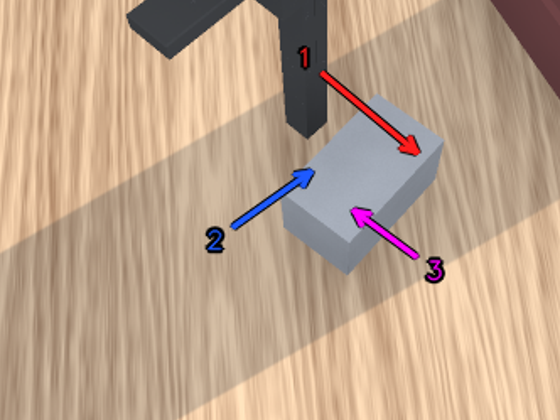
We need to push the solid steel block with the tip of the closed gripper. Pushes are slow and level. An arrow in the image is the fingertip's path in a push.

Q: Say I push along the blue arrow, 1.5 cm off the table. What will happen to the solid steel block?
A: It slides along with almost no turn.
